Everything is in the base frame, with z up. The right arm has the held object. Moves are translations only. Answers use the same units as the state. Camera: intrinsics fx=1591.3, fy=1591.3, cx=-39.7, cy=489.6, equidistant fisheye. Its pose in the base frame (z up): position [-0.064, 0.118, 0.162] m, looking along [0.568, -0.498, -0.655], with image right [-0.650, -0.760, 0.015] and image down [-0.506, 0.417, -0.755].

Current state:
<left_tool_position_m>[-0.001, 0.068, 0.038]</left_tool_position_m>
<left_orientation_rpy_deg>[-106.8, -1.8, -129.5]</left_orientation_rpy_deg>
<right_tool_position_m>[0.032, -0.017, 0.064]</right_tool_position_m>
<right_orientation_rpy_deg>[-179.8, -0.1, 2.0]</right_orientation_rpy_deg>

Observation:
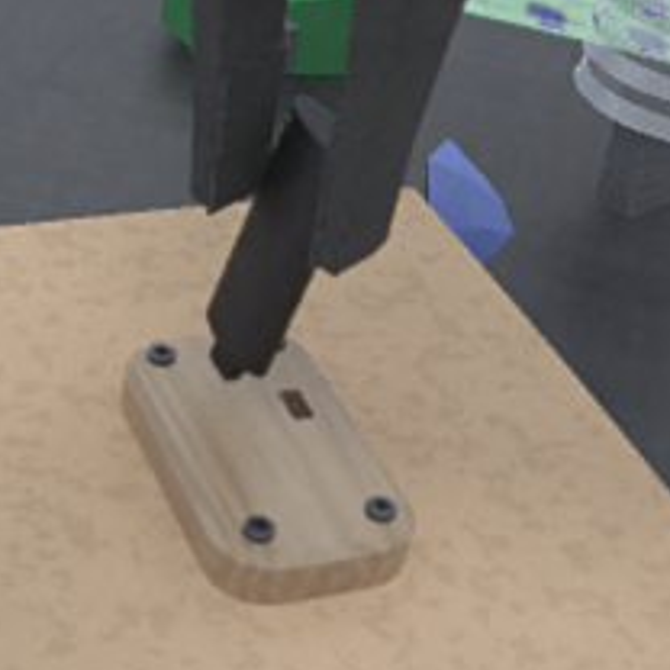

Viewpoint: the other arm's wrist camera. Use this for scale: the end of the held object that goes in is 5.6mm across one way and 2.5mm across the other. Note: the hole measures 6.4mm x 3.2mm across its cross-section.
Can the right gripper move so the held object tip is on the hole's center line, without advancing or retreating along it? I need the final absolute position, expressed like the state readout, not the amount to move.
[0.023, -0.022, 0.064]
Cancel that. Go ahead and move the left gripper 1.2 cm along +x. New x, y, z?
[0.011, 0.068, 0.038]
